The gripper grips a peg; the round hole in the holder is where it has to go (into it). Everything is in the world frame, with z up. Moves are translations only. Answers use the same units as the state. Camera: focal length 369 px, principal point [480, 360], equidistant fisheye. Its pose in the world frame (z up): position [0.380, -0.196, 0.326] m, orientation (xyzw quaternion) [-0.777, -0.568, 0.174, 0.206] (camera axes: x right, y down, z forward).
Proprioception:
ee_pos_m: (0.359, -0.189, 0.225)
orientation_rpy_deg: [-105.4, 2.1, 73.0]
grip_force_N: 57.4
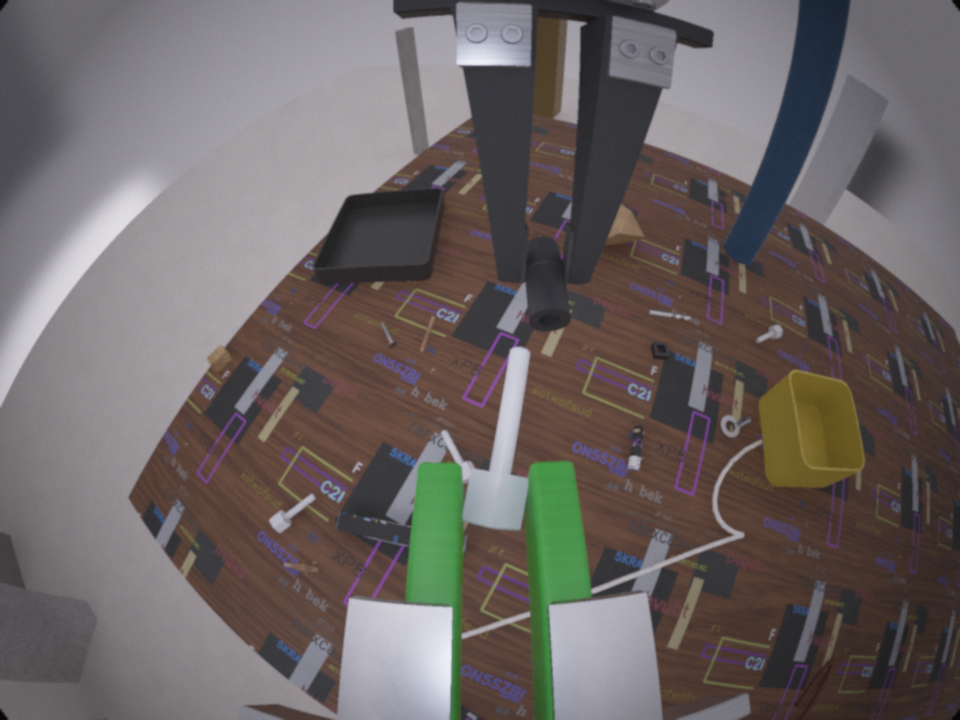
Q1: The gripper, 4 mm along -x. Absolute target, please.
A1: (0.355, -0.189, 0.225)
